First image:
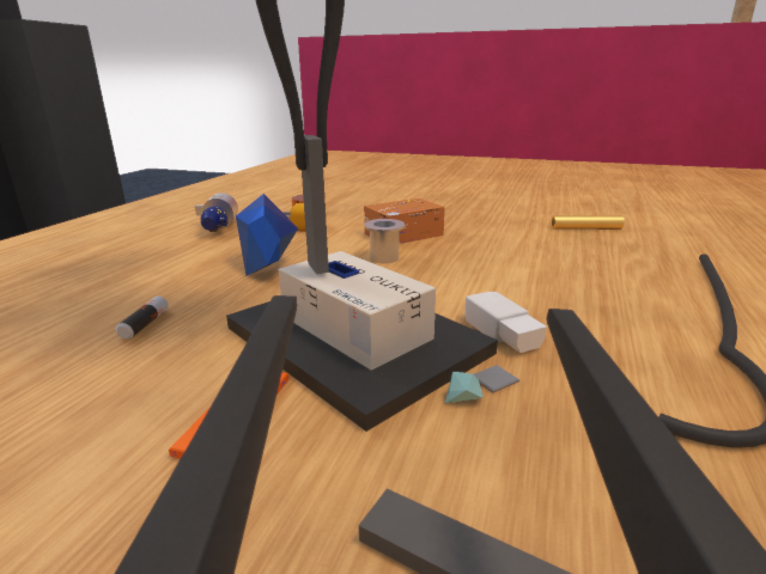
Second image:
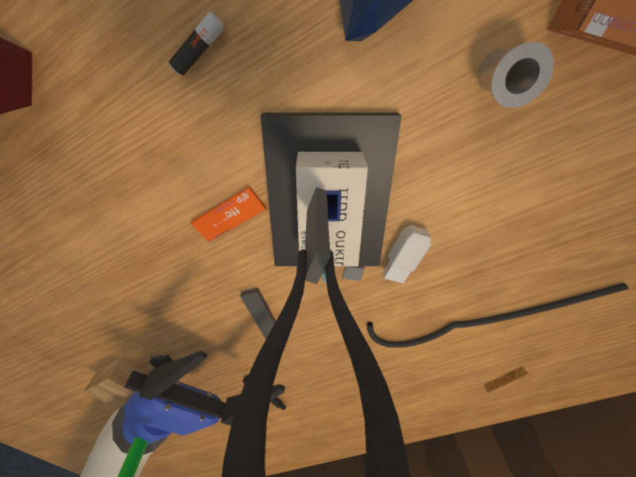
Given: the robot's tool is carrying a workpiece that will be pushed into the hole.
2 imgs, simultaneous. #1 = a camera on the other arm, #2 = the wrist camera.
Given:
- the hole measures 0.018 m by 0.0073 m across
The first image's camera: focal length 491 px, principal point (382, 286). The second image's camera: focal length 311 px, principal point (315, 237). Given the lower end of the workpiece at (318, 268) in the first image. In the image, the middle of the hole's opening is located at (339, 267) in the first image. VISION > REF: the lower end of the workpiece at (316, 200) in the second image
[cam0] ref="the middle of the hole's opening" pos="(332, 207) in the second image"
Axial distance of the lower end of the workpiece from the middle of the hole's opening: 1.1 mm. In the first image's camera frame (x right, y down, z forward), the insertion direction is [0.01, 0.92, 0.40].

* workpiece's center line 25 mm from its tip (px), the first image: (315, 223)
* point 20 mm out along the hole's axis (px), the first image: (337, 233)
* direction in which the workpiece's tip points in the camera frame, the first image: [0.01, 0.92, 0.40]
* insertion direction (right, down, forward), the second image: [0.00, -0.56, 0.83]
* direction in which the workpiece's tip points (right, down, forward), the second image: [0.00, -0.56, 0.83]
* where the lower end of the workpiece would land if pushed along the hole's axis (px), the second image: (316, 199)
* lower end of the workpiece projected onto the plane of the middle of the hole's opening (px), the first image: (318, 270)

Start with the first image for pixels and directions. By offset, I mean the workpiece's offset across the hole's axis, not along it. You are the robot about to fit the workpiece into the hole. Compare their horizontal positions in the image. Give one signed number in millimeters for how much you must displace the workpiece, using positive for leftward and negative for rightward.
-12 mm

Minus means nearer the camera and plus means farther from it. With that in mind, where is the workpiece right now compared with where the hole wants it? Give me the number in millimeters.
-2 mm

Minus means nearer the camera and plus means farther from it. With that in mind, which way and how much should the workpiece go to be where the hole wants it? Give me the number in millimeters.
+2 mm

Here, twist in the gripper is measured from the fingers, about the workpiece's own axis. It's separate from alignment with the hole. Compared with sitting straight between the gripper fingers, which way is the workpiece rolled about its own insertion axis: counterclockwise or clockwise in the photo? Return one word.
clockwise

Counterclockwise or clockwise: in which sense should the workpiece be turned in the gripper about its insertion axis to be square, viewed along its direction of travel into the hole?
Counterclockwise

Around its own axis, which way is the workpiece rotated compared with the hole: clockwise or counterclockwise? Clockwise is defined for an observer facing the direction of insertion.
clockwise

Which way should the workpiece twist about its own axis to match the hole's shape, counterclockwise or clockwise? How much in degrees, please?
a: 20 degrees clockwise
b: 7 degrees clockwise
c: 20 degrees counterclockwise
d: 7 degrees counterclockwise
c

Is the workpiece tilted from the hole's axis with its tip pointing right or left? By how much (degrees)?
0 degrees

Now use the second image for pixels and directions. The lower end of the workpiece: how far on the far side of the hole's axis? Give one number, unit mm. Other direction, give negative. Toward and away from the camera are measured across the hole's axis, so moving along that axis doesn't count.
-6

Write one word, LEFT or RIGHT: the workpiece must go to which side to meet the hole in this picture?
RIGHT
